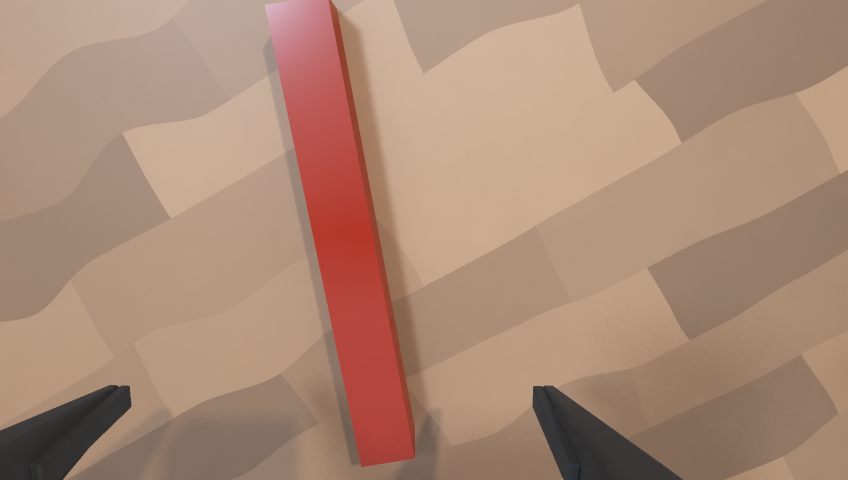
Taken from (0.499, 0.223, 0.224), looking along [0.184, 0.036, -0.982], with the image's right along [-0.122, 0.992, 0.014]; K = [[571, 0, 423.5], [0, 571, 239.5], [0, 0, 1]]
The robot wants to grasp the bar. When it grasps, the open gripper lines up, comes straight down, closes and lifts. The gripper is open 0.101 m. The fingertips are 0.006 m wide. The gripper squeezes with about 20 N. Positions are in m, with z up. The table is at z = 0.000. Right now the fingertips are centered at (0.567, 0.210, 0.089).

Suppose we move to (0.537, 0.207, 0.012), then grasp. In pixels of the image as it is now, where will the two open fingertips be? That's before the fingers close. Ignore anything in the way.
(225, 227) and (494, 228)

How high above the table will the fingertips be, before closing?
0.012 m

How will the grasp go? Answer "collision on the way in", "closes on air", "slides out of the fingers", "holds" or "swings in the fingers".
holds
